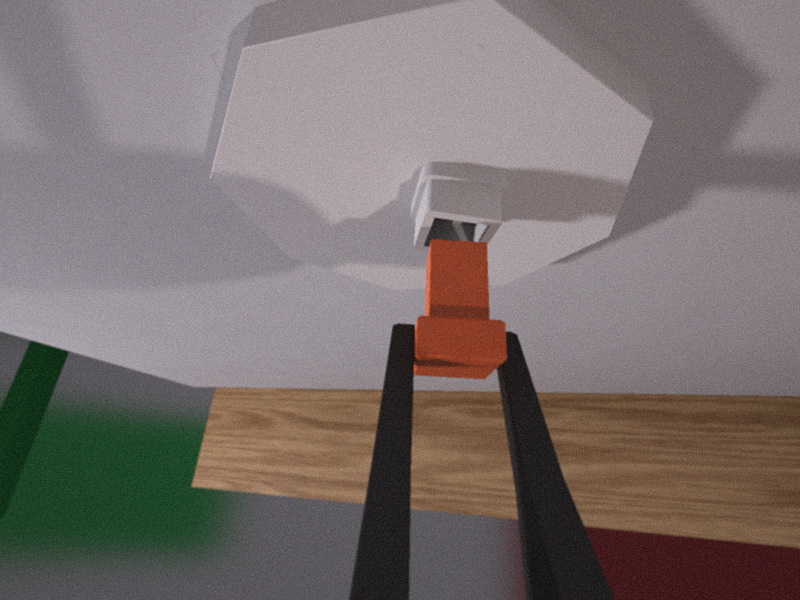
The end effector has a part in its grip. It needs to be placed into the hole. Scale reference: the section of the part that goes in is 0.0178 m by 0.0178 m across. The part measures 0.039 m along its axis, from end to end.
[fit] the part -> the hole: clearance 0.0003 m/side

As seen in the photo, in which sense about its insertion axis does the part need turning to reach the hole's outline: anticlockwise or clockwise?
clockwise
